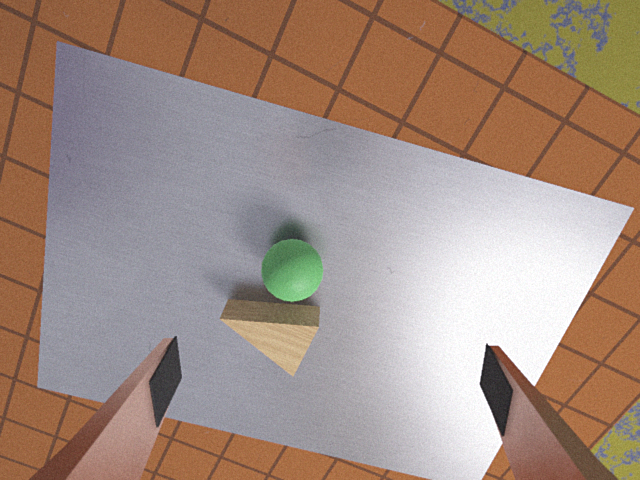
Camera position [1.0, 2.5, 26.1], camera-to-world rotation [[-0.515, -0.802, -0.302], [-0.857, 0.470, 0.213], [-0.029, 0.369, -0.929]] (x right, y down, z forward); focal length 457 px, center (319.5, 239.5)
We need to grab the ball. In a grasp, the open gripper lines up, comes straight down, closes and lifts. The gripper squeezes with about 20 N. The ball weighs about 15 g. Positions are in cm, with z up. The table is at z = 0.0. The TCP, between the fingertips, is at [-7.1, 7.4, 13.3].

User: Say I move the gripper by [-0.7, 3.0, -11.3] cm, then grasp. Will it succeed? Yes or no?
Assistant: Yes
